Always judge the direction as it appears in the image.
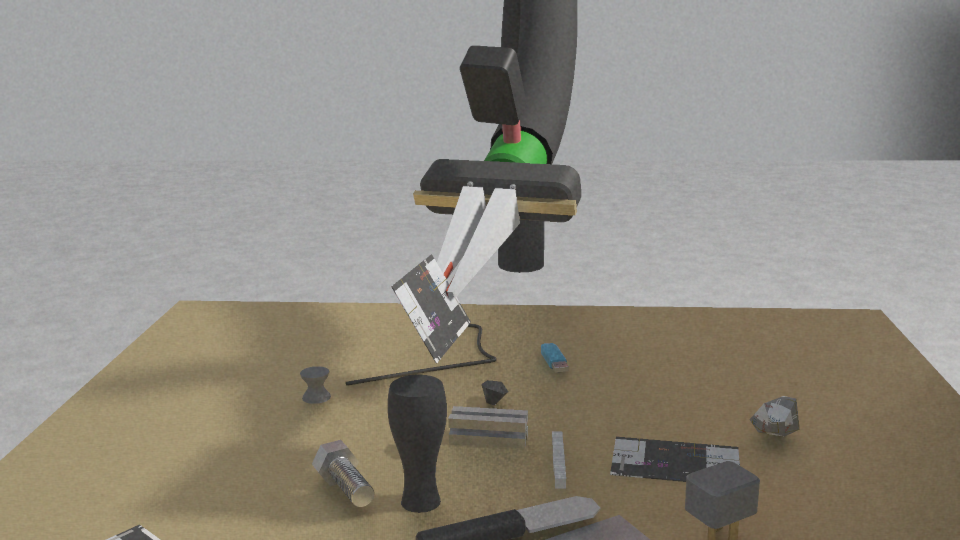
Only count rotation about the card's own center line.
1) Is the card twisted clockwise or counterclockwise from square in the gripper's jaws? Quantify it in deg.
31 degrees counterclockwise

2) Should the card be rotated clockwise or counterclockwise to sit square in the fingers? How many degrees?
31 degrees clockwise
